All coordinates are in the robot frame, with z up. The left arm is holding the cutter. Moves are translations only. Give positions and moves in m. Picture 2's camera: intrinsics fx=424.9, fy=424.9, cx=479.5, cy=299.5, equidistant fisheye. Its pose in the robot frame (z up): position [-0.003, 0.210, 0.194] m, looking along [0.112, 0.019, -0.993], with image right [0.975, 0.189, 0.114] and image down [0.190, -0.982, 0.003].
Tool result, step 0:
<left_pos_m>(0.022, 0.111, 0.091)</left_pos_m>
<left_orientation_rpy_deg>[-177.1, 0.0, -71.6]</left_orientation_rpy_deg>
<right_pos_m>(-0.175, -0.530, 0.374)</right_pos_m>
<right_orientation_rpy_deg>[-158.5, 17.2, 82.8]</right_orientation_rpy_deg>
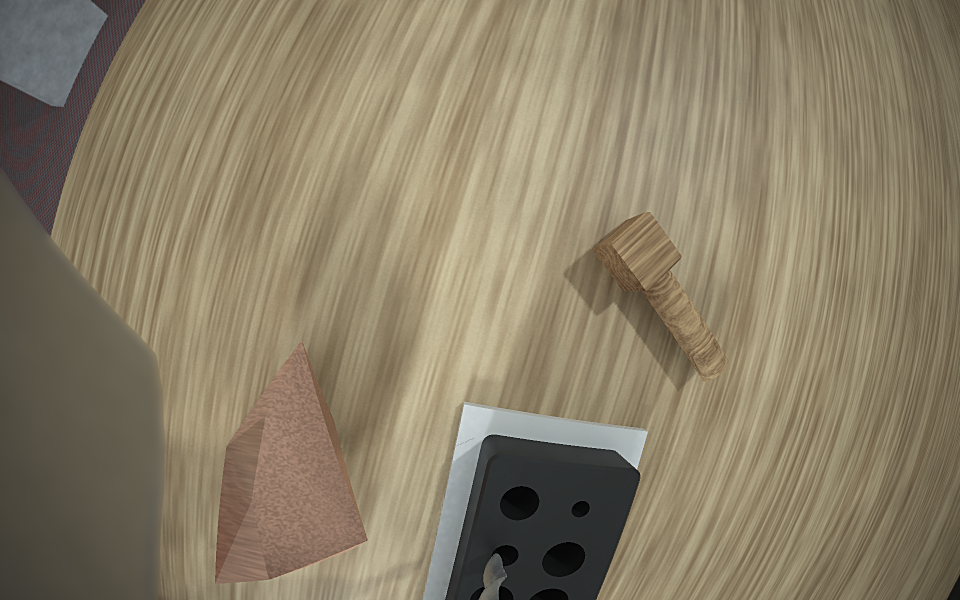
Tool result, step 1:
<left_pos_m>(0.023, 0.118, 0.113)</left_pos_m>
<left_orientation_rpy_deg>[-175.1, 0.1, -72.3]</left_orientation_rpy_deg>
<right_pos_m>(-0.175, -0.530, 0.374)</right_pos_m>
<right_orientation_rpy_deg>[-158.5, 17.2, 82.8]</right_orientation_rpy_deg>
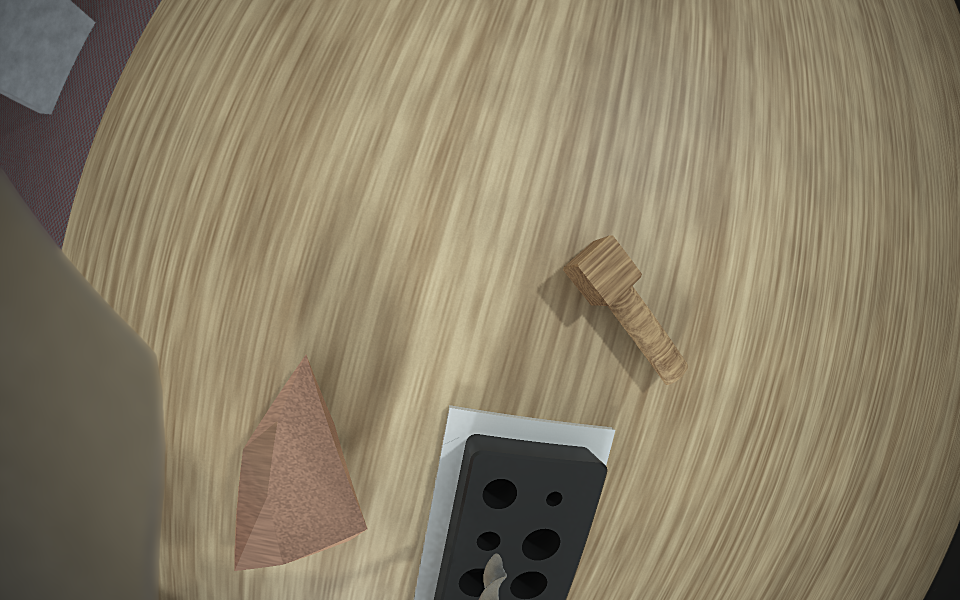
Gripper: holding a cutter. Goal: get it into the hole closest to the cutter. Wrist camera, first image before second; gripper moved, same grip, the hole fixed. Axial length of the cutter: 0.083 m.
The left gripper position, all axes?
(0.023, 0.118, 0.113)
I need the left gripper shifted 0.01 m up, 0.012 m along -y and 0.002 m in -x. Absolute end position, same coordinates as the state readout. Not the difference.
(0.021, 0.106, 0.123)
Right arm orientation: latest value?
[-158.5, 17.2, 82.8]
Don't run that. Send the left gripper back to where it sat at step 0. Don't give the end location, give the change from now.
(-0.001, -0.007, -0.022)
